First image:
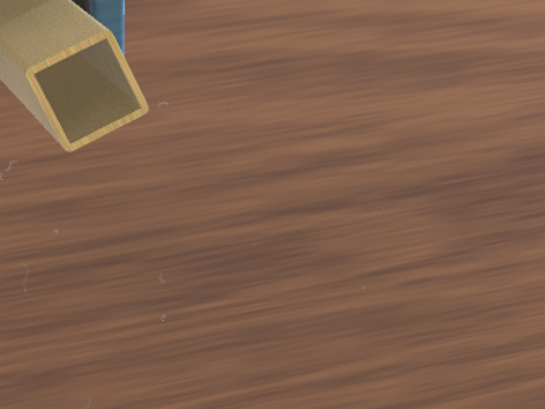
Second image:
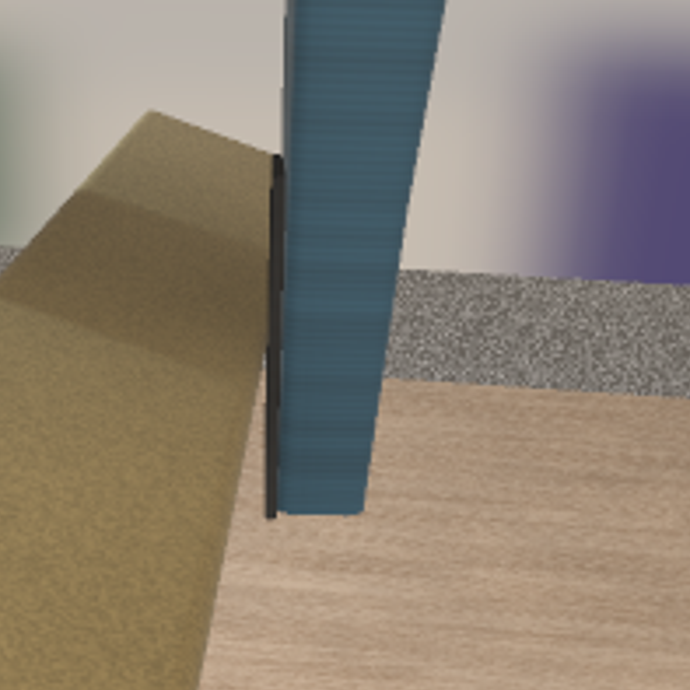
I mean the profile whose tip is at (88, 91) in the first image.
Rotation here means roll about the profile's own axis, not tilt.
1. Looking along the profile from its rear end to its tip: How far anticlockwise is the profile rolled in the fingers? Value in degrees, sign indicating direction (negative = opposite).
-17.1
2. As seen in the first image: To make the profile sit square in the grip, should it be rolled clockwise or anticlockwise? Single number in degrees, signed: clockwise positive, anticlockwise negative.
+17.1
